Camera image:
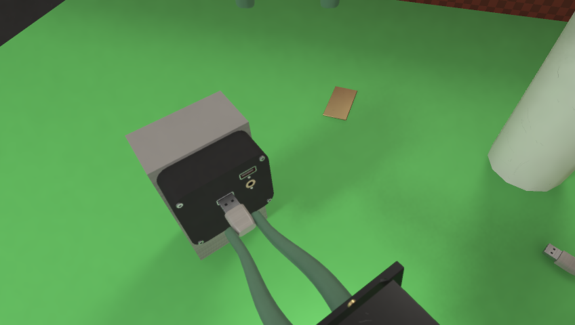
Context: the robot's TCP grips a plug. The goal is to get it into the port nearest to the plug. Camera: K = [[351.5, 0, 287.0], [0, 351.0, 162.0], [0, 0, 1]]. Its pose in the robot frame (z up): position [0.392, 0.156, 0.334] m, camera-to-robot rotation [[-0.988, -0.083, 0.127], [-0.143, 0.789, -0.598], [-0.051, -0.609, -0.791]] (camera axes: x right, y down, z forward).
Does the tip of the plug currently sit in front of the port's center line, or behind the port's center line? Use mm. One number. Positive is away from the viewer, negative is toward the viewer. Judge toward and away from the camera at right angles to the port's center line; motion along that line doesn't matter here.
-0.1

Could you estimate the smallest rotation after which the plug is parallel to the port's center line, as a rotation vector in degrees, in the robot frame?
[3, 3, 0]
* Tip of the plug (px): (225, 198)
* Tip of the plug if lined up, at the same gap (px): (225, 198)
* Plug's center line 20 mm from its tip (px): (239, 219)

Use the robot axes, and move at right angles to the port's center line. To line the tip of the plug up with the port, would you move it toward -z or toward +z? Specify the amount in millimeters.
0.1 mm -z

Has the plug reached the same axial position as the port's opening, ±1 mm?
Yes

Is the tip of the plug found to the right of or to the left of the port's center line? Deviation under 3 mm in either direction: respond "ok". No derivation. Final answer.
ok
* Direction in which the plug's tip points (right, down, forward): [-0.58, -0.67, 0.46]

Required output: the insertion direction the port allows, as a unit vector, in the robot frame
[0.69, -0.73, 0.00]
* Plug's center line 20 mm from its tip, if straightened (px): (239, 218)
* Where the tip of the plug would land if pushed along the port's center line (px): (225, 198)

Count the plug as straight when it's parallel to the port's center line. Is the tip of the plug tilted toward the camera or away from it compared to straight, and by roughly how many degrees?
Toward the camera, 4.2°

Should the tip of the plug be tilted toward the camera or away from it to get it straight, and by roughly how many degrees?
Away from the camera, 4.2°

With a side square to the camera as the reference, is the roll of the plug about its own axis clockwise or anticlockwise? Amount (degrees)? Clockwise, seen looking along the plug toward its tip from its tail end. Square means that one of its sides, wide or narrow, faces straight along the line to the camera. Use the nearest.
8.1° clockwise
